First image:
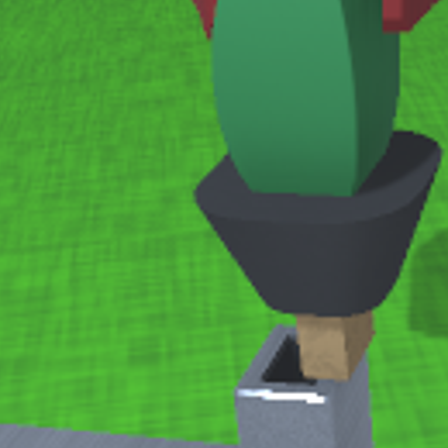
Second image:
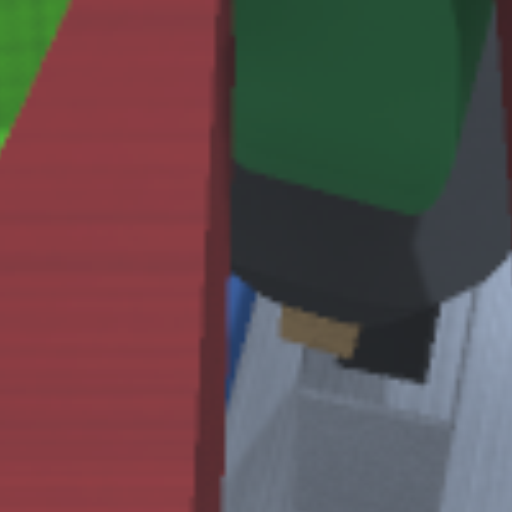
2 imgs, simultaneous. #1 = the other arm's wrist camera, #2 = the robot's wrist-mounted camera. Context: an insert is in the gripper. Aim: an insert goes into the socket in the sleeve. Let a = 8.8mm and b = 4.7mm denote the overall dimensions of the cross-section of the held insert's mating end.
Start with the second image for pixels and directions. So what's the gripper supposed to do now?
Swing the insert's upper end 2° nearer to the camera, pivoting on its tip. Roll it 3° anticlockwise, as seen from its upper end. Move the insert 4 mm to the right. Then slide it straight in.

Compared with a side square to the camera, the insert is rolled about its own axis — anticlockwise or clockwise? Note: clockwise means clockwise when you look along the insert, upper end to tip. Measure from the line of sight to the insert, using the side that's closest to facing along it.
Clockwise
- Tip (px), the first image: (340, 356)
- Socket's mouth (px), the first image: (301, 358)
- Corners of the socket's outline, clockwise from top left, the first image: (290, 335), (336, 338), (312, 383), (263, 379)
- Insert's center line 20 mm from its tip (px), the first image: (319, 172)
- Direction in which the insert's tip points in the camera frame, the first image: [0.03, 0.82, 0.57]
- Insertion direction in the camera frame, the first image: [0.01, 0.84, 0.54]
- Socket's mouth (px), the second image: (395, 301)
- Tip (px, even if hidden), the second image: (333, 289)
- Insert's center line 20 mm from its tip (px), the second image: (352, 117)
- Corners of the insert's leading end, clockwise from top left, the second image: (317, 223), (382, 241), (349, 359), (281, 339)
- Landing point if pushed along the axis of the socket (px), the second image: (332, 292)
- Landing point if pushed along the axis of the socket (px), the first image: (340, 360)
